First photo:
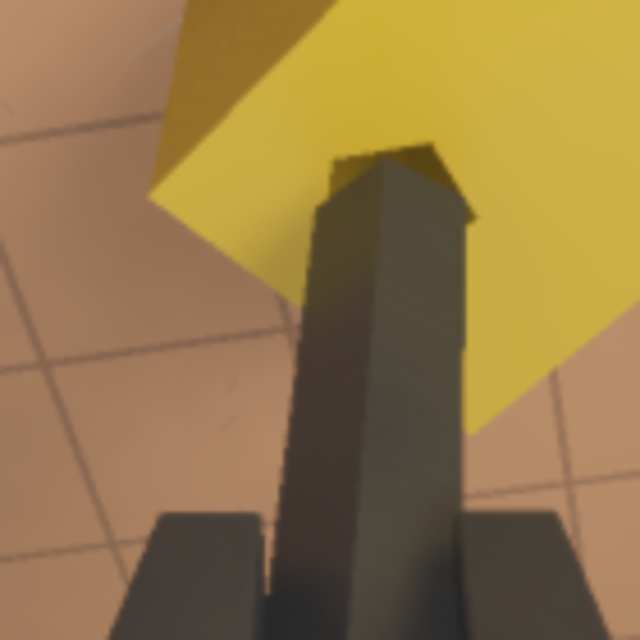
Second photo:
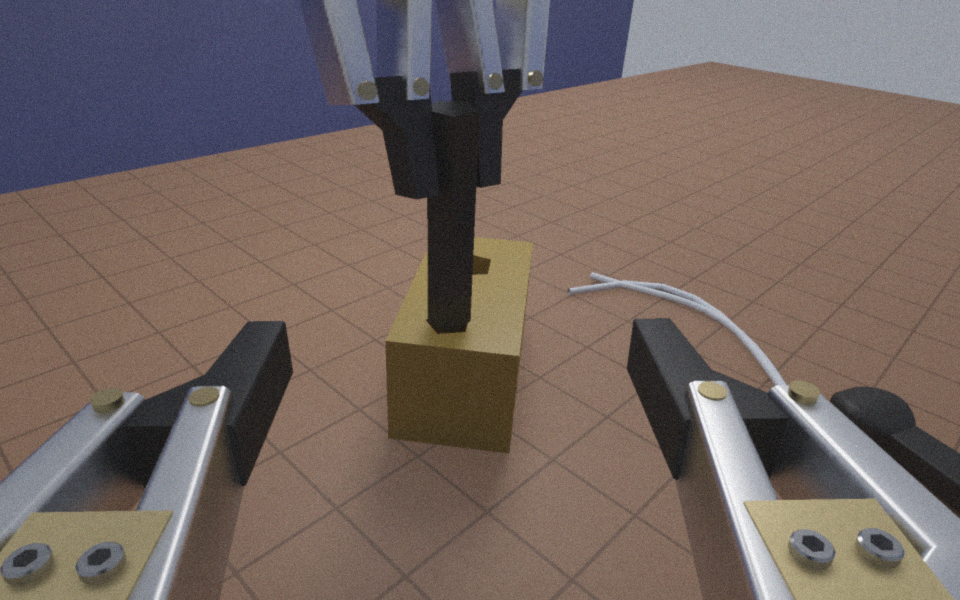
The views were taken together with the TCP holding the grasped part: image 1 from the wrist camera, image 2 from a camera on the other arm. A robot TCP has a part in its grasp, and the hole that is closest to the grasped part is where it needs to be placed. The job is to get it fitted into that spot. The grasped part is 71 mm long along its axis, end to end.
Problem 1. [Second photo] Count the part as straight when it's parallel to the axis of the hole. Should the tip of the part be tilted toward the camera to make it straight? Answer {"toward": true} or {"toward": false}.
{"toward": true}

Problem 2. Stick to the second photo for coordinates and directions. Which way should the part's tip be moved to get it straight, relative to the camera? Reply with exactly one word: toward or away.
toward

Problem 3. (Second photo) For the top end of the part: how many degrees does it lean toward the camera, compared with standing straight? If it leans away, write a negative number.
+4°
